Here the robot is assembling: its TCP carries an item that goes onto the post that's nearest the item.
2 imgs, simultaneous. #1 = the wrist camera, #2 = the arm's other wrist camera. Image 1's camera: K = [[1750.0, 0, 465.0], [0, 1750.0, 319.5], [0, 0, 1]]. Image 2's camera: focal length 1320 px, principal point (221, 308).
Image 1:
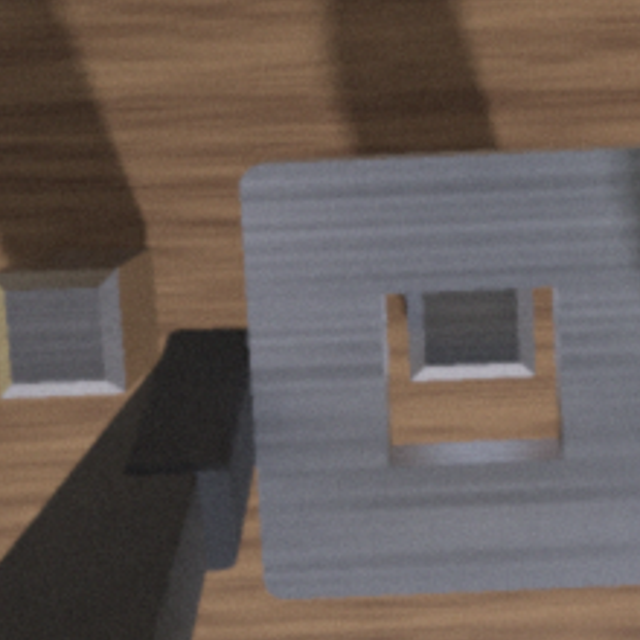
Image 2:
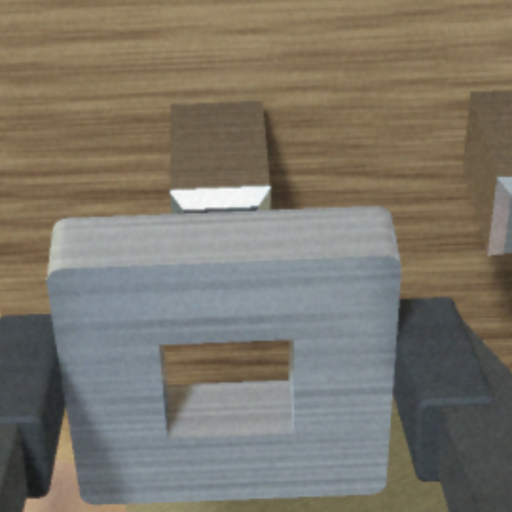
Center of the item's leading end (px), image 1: (471, 360)
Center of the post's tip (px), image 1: (470, 318)
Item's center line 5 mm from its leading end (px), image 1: (472, 369)
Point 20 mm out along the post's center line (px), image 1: (472, 350)
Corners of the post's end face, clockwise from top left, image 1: (421, 273), (515, 269), (519, 363), (425, 367)
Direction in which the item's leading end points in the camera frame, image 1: [-0.01, -0.14, 0.99]
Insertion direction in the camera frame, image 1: [0.00, -0.14, 0.99]
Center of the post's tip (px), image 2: (222, 236)
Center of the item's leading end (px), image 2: (226, 337)
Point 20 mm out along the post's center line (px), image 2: (226, 339)
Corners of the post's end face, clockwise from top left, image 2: (183, 208), (257, 205), (258, 263), (187, 266)
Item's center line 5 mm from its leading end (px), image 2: (227, 366)
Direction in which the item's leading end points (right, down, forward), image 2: [-0.02, -0.65, 0.76]
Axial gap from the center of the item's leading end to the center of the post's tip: 20.6 mm
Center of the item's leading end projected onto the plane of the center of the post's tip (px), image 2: (222, 231)
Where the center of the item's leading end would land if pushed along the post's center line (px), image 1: (469, 326)

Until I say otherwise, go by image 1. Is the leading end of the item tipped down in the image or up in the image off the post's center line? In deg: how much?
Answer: 0 deg

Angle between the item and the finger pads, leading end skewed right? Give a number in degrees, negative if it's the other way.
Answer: 0

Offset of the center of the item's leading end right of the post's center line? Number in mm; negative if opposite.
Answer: -0.1

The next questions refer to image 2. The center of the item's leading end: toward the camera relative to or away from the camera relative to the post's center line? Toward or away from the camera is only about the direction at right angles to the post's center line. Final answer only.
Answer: Toward
